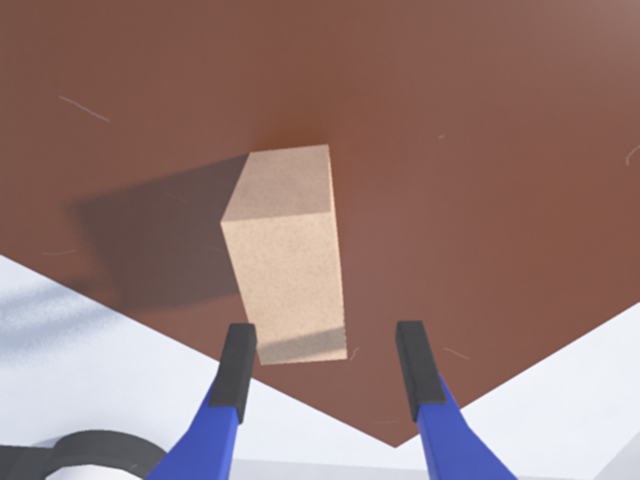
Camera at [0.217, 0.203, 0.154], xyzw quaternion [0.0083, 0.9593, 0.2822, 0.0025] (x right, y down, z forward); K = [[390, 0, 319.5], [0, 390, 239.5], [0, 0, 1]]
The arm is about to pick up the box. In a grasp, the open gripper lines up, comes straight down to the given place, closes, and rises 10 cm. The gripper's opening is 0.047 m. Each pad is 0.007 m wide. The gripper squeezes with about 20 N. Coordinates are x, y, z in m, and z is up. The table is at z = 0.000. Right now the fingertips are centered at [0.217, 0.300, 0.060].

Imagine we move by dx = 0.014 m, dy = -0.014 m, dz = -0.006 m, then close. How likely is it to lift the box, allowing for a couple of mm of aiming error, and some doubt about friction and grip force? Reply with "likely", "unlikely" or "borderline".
likely

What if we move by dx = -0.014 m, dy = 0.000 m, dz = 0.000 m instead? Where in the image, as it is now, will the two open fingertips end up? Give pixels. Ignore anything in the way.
[297, 331] and [436, 329]

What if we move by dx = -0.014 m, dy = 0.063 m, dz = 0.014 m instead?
[303, 470] and [422, 469]

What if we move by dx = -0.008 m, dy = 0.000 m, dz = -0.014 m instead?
[282, 303] and [409, 301]

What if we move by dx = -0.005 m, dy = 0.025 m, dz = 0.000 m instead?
[277, 379] and [403, 377]

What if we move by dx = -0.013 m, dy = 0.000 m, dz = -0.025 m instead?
[298, 284] and [418, 282]

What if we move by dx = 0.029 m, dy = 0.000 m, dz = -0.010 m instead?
[180, 312] and [310, 310]

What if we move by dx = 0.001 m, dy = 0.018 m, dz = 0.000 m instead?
[258, 367] and [387, 365]

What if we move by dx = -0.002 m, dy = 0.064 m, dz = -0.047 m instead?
[284, 353] and [373, 352]
